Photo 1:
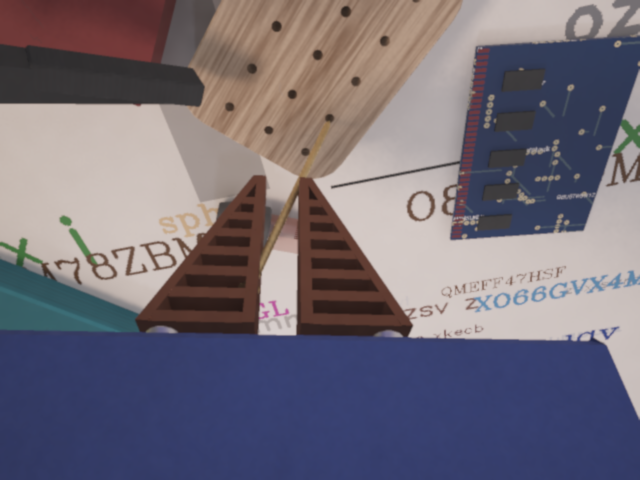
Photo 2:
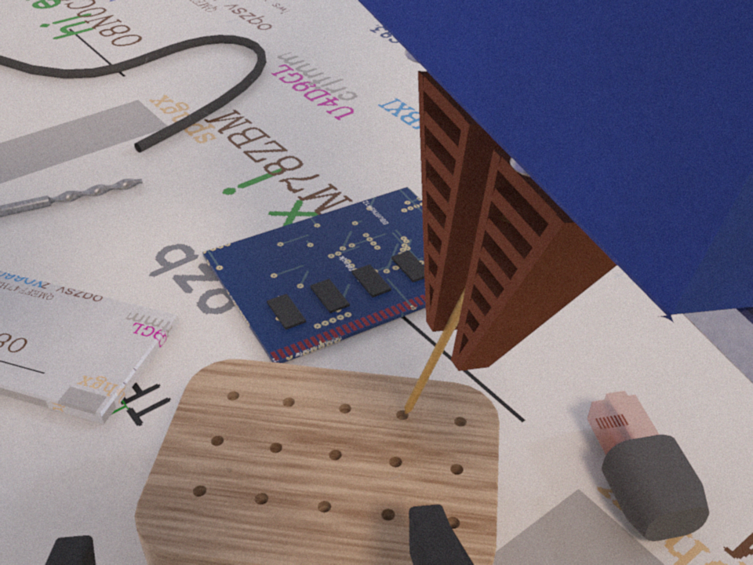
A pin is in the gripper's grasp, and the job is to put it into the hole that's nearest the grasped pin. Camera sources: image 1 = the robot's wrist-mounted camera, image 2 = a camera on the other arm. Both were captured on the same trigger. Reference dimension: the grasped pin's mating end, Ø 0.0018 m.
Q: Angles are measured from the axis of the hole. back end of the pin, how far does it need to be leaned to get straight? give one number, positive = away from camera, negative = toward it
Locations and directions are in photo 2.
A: +12°
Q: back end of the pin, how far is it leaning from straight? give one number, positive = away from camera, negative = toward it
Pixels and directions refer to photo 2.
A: -12°
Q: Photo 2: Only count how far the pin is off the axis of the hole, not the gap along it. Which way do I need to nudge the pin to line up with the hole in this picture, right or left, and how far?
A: Left, 0.7 mm
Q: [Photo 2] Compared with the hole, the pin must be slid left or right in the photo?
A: Left
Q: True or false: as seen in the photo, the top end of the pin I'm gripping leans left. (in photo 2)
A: False
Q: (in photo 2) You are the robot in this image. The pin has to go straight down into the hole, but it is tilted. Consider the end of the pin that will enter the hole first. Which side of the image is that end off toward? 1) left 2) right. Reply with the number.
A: 1
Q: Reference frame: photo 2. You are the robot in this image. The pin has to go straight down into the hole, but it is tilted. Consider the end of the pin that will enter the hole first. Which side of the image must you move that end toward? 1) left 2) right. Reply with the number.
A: 2
